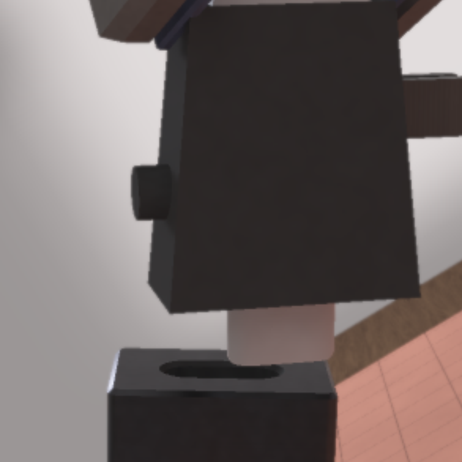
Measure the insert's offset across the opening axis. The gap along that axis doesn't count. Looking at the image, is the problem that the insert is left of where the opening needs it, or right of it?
It's right of it.
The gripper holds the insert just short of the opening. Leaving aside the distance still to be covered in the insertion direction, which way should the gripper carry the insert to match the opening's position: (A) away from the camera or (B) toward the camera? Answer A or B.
A
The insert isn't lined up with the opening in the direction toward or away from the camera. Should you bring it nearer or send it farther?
Farther
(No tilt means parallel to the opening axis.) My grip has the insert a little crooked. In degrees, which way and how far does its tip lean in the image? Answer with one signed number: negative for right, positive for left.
-2°
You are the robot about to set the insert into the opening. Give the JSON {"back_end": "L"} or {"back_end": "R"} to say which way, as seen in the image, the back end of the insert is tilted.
{"back_end": "L"}
